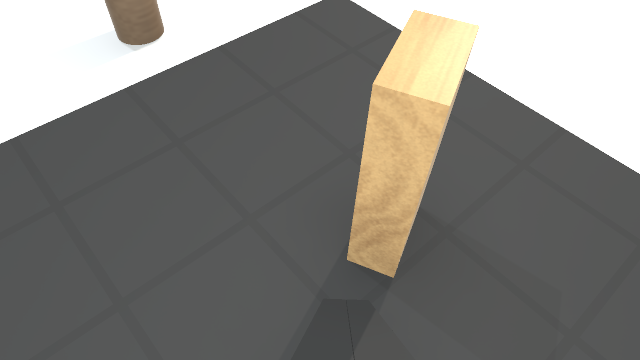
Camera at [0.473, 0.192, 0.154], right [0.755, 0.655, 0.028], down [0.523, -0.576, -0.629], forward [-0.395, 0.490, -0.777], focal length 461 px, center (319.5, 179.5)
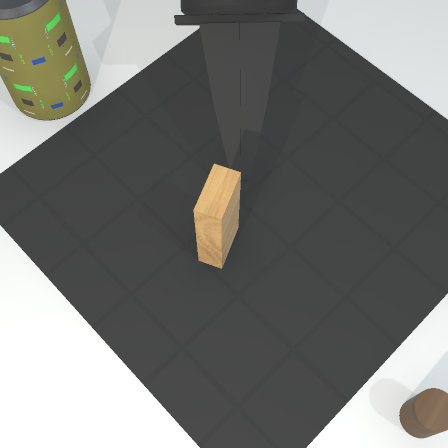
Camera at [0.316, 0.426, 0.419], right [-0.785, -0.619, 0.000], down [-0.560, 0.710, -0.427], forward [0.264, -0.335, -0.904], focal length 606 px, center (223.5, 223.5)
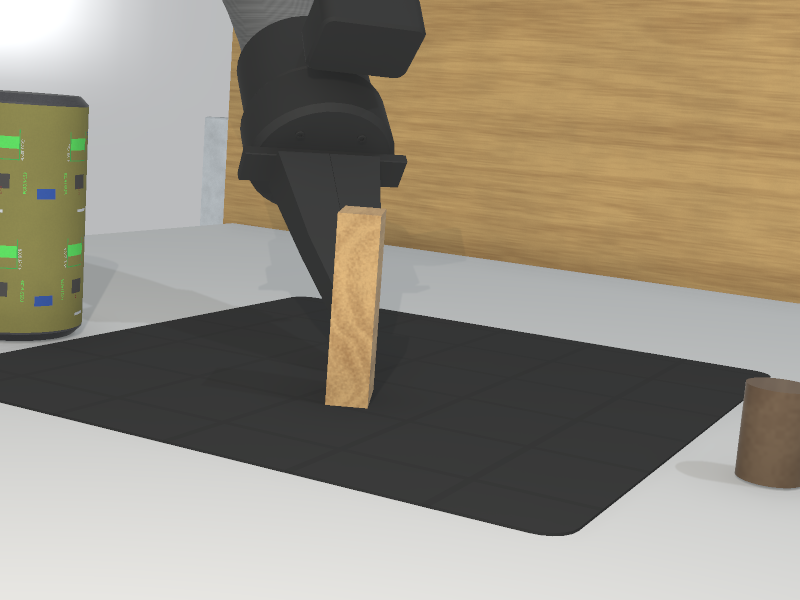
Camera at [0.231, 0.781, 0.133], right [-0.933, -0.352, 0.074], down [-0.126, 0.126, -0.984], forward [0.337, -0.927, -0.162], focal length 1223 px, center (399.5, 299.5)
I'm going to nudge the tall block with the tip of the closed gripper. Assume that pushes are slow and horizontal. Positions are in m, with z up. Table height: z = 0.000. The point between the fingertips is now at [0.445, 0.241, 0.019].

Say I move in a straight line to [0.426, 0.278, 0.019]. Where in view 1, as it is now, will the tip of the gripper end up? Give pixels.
[365, 209]

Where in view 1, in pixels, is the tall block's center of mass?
[402, 161]

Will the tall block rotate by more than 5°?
Yes

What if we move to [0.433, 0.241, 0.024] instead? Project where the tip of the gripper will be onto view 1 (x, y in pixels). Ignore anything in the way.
[314, 286]
